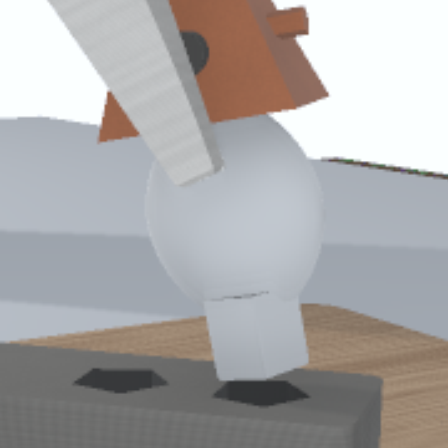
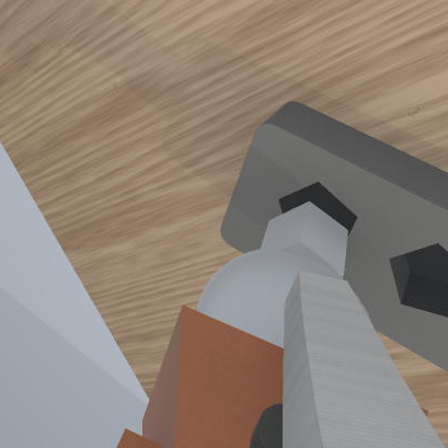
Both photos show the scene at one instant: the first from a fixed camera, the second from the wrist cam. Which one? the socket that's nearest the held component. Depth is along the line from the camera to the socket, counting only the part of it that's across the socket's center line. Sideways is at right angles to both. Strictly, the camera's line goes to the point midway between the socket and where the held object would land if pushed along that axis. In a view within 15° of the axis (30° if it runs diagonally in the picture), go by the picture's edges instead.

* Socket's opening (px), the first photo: [260, 392]
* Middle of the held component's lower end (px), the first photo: [263, 369]
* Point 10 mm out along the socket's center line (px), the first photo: [261, 345]
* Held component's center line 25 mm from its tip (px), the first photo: [241, 250]
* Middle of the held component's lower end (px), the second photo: [308, 233]
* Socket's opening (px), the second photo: [316, 219]
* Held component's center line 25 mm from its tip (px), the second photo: [293, 304]
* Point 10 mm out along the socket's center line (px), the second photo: [303, 239]
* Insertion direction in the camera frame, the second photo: [0.46, -0.33, 0.83]
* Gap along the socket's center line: 4.4 mm
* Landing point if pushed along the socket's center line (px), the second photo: [313, 225]
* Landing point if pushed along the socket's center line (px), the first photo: [262, 390]
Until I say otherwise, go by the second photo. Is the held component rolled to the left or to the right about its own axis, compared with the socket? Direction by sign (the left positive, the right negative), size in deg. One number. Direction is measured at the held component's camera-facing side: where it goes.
0
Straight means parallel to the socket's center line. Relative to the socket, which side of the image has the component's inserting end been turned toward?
Left
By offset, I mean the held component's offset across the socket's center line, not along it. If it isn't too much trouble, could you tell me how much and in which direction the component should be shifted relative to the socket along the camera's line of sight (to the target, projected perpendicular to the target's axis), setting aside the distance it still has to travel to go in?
1.9 mm toward the camera
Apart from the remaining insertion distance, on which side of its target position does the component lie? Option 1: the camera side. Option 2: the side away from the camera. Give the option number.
2
